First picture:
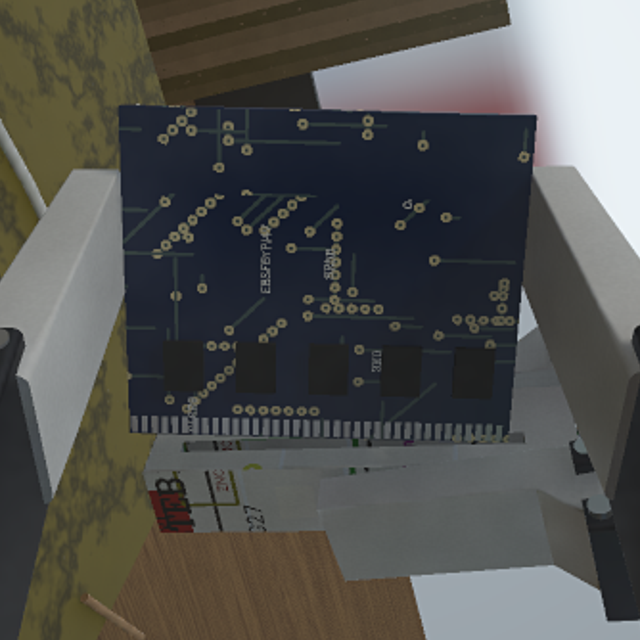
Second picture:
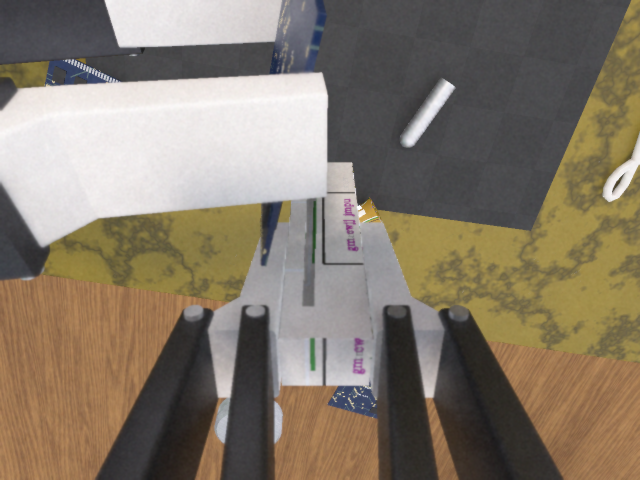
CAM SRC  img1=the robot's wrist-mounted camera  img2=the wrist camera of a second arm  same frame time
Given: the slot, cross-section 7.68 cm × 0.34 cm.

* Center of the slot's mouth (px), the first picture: [348, 442]
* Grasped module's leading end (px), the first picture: [318, 436]
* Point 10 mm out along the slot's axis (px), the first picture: [343, 407]
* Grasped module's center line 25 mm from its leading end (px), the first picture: [321, 319]
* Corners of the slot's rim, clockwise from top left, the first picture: [183, 441], [523, 432], [525, 443], [180, 451]
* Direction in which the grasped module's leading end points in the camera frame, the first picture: [-0.02, 0.97, 0.26]
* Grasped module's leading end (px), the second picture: [263, 179]
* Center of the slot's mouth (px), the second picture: [310, 224]
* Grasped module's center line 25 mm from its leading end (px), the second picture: [276, 111]
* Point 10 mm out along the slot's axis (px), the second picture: [310, 199]
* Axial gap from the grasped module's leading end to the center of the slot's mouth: 15.9 mm
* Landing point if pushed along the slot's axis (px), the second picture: [267, 219]
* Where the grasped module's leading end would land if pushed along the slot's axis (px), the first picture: [328, 494]
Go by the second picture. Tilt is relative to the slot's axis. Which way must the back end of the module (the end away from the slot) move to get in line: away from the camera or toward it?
Away from the camera
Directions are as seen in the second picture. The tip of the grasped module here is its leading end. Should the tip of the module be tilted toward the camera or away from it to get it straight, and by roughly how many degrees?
Toward the camera, 8°
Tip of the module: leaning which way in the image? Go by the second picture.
Left
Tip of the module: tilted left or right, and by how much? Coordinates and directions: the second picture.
Left by 13°
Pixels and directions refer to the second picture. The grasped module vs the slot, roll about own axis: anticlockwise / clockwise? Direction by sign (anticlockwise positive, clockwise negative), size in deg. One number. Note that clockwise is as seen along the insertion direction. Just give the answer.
6
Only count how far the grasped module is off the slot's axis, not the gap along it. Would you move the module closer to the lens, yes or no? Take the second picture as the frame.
Yes
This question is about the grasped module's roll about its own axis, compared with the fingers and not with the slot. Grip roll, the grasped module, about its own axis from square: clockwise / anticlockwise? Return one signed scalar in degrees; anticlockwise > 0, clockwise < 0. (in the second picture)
-1
